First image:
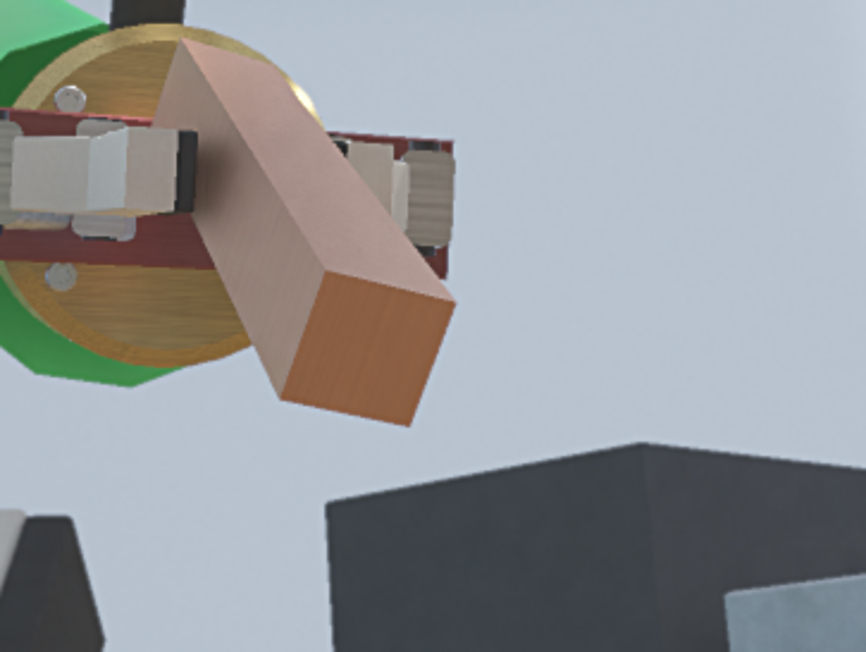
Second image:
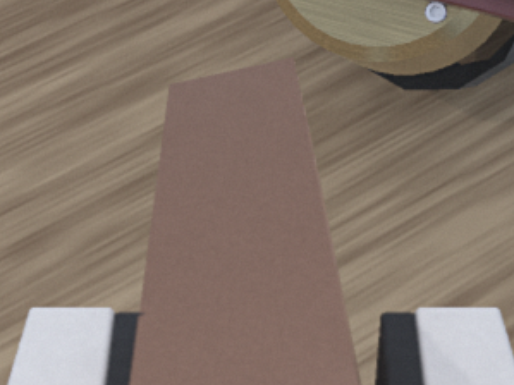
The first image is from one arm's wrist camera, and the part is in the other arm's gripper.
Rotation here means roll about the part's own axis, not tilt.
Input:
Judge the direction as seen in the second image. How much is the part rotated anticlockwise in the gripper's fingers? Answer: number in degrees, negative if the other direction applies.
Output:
12.3
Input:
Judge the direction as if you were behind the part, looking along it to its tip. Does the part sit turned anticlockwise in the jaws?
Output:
yes
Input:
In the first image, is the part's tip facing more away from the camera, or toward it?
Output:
toward
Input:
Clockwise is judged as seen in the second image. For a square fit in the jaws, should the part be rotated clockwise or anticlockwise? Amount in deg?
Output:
12.3° clockwise
